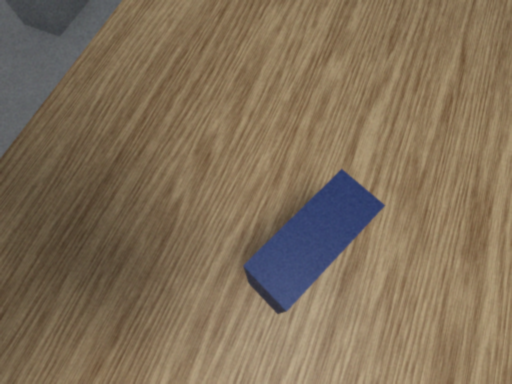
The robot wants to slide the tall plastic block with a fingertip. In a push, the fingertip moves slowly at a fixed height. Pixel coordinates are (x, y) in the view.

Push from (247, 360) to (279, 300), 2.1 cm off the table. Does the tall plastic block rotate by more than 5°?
No

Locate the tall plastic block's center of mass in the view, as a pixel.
(305, 251)
